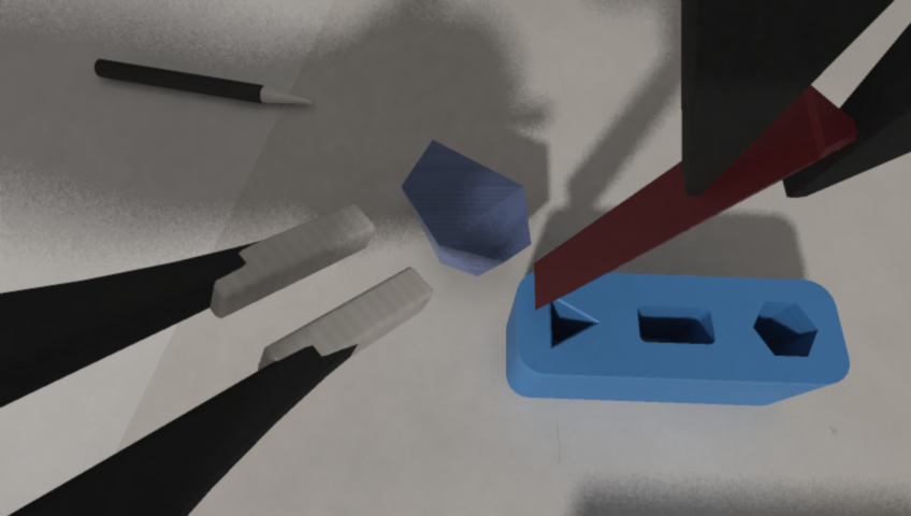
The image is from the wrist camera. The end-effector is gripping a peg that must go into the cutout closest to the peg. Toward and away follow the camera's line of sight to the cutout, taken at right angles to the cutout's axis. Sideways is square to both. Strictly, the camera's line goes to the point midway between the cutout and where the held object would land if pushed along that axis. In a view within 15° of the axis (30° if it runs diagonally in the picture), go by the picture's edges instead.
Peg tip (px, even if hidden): (545, 289)
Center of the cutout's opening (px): (566, 321)
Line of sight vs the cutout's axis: 21°
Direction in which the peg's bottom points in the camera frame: [-0.35, 0.34, 0.87]
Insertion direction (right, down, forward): [-0.01, 0.40, 0.91]
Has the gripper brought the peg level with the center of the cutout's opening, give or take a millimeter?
No
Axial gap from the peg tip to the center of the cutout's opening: 9 mm
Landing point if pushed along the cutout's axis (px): (540, 300)
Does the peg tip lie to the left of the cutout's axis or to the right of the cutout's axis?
Left
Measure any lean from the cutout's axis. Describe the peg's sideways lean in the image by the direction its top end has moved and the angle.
Right, 19°
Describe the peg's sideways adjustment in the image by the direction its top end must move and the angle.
Left, 19°
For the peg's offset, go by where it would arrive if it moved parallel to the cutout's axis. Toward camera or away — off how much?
2 mm away from the camera.
